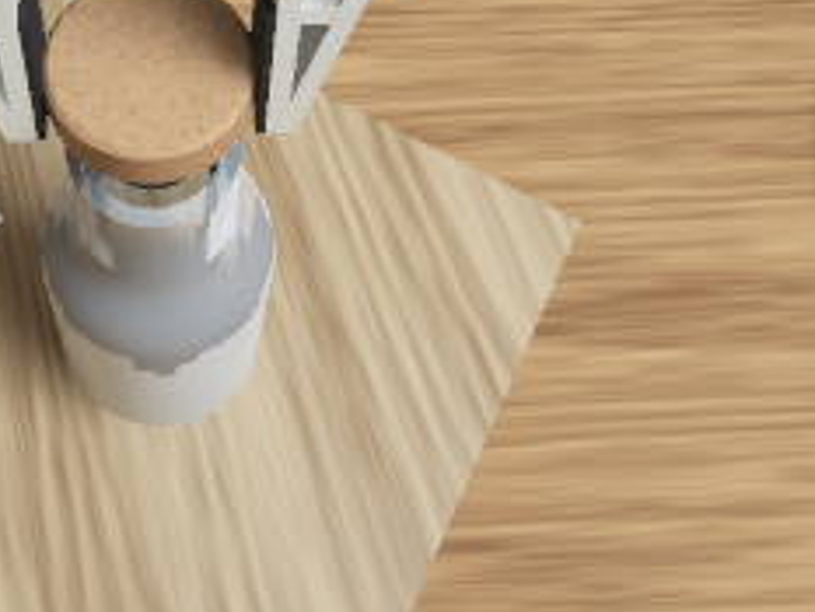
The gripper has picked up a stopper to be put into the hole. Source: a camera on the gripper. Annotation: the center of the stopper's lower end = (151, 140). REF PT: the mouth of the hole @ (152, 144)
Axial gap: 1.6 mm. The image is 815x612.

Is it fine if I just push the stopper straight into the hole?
Yes. It's lined up and straight, so slide it straight in.
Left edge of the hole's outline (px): (84, 146)
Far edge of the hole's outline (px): (150, 83)
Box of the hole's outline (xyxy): [84, 84, 221, 208]
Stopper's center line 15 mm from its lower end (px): (150, 98)
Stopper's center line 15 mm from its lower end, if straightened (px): (150, 99)
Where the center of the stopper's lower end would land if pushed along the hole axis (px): (151, 144)
